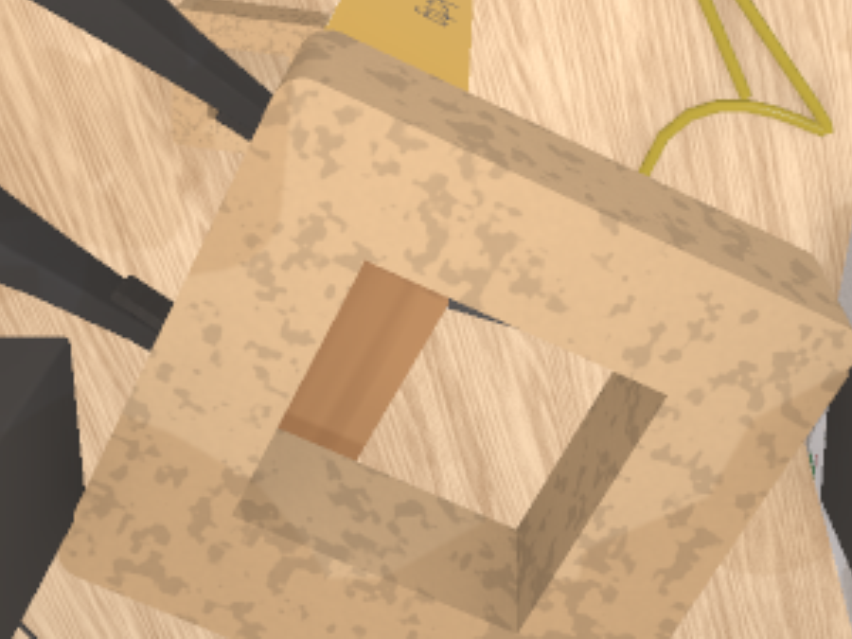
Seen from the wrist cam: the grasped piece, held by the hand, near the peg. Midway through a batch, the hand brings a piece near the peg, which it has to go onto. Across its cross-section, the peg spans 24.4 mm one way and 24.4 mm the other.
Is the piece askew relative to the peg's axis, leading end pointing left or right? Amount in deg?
Right, 1 degree

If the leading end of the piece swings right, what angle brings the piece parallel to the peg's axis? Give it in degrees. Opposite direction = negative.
-1

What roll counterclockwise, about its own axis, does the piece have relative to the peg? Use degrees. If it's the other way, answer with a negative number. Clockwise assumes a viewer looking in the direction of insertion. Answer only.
2

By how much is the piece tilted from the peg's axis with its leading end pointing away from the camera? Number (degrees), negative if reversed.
-3

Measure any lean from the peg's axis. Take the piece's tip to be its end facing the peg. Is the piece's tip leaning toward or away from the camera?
It's leaning toward the camera.

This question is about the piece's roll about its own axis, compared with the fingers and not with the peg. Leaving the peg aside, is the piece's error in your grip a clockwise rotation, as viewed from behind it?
Yes

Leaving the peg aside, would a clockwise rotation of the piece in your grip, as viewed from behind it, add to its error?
Yes

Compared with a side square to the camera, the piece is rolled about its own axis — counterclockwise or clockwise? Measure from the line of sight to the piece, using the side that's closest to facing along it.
Clockwise

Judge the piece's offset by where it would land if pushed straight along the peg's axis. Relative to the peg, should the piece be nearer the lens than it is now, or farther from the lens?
Farther
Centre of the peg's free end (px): (293, 346)
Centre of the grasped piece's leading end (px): (452, 367)
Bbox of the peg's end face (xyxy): [140, 201, 448, 481]
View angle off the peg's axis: 34 degrees
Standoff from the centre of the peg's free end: 10.3 mm
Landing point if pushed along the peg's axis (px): (455, 310)
